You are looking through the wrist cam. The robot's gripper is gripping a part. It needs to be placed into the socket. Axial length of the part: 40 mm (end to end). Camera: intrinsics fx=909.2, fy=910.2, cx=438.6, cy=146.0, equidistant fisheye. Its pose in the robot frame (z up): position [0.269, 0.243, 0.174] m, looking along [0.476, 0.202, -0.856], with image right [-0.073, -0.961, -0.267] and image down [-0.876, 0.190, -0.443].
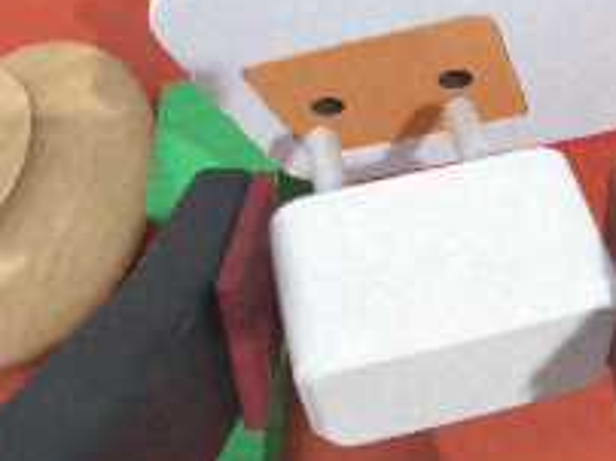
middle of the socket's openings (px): [390, 93]
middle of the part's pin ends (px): [388, 121]
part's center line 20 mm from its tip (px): [424, 236]
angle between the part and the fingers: 24 degrees
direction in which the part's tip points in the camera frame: [-0.25, -0.71, 0.65]
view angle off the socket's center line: 58 degrees
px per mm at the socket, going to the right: 7.1
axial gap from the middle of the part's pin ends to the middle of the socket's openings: 6 mm
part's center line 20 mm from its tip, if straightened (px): [396, 259]
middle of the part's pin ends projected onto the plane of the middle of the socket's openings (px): [386, 82]
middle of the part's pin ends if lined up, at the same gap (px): [392, 131]
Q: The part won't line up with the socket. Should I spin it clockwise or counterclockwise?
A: Spin it 16° counterclockwise.
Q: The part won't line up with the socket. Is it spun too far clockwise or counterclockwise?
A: It's spun 16° too far clockwise.
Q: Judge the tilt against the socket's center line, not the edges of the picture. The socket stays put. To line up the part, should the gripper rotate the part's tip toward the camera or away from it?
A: Rotate the tip 14° toward the camera.
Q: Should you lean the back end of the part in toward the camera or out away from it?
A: away
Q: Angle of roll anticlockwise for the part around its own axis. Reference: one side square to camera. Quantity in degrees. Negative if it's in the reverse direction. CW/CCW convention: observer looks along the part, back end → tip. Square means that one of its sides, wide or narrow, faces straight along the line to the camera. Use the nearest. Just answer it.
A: -8
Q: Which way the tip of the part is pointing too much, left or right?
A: It points too much to the left.
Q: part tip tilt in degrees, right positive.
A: -10
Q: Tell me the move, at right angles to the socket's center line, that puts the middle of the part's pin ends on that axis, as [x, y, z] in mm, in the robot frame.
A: [0.0, 0.4, -2.9]
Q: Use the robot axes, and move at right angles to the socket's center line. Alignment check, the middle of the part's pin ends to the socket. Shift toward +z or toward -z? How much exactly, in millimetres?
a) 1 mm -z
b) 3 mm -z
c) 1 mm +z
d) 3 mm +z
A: b
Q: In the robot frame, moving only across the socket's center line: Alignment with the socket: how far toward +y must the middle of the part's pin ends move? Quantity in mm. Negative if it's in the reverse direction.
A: 0
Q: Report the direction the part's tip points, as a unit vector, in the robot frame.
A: [0.96, 0.24, -0.18]
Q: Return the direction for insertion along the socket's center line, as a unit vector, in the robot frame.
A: [1.00, 0.00, 0.00]
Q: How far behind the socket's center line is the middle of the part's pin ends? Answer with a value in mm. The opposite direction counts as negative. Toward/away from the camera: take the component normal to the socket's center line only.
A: -3
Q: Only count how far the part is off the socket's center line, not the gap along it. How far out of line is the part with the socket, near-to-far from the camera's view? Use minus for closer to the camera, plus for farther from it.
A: -3 mm
